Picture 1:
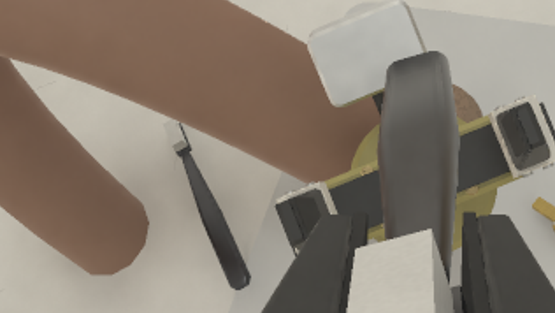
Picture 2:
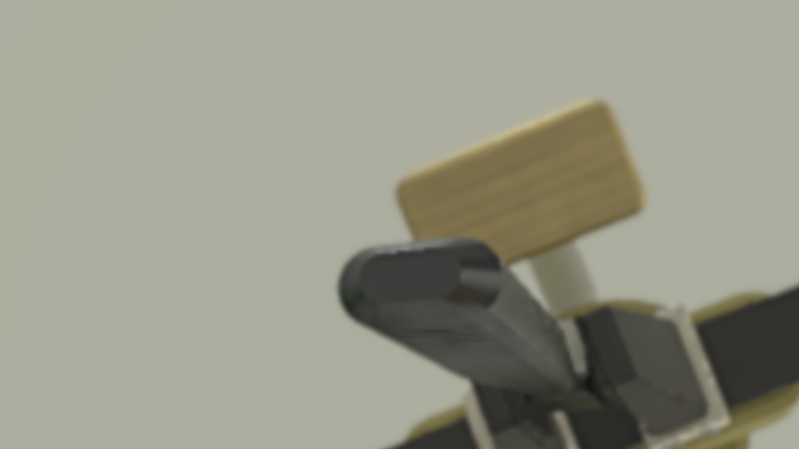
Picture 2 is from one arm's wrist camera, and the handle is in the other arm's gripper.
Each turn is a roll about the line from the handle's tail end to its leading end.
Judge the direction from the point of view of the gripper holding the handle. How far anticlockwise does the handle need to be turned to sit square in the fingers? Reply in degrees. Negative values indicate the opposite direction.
-16
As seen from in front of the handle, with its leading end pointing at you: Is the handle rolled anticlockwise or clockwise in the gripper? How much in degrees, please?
16° clockwise
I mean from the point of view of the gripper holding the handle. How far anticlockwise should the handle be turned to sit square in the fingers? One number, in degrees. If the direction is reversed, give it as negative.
-16
